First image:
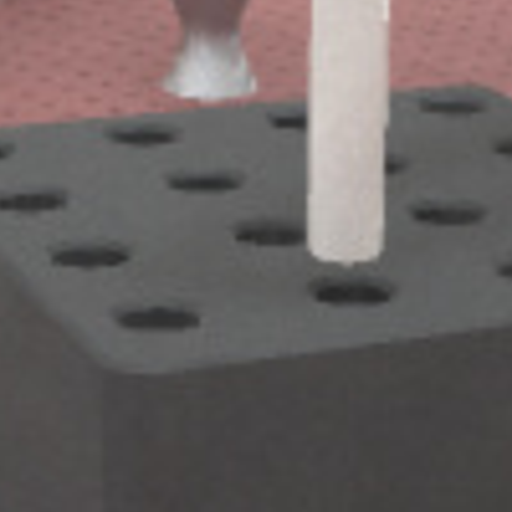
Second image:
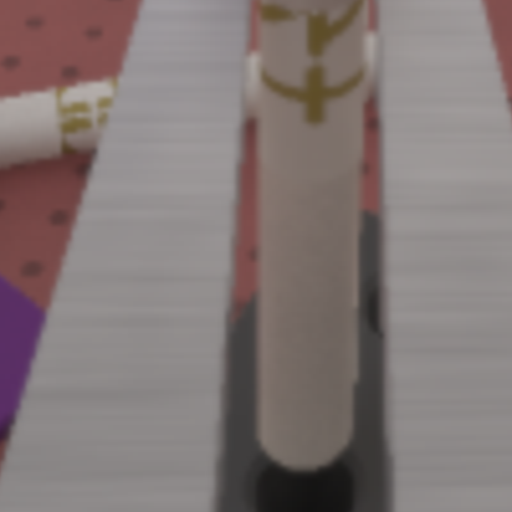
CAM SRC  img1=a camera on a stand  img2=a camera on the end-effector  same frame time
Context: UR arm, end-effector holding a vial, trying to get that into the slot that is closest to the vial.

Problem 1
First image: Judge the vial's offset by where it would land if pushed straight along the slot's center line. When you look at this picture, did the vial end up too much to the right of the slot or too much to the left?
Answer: left
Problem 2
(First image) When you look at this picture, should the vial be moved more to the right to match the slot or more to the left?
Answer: right
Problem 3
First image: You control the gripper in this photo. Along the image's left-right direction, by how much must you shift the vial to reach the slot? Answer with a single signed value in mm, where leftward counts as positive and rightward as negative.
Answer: -1.0 mm
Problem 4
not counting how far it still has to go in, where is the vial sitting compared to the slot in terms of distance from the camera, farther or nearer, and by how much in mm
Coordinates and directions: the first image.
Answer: nearer, 1.4 mm
